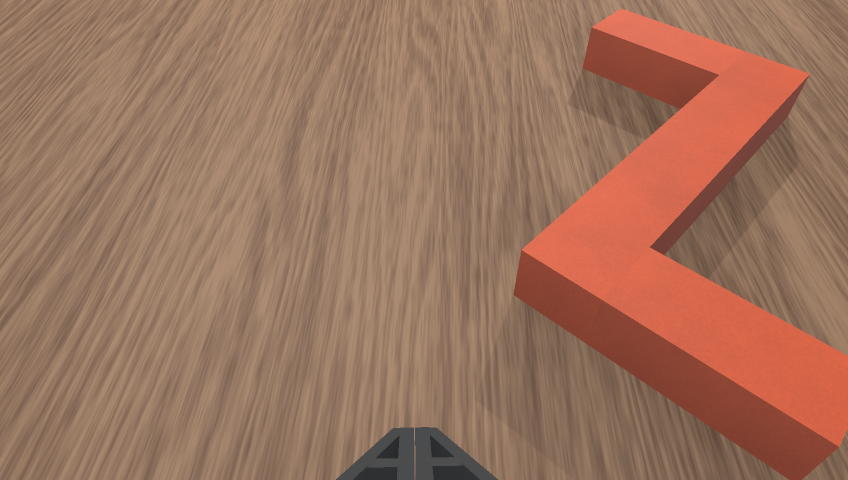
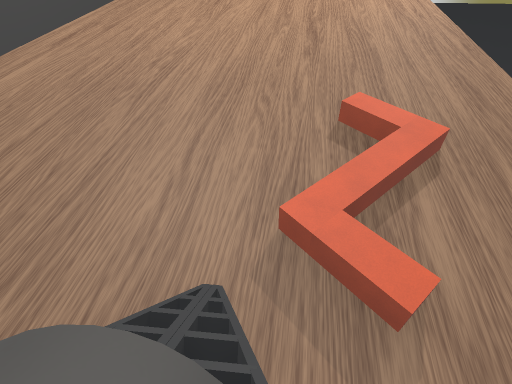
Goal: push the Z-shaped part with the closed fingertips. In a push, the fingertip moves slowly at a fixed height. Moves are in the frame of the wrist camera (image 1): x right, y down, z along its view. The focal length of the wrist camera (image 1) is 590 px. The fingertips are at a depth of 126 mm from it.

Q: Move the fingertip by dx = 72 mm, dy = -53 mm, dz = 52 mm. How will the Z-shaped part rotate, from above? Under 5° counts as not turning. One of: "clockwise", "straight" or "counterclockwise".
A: straight
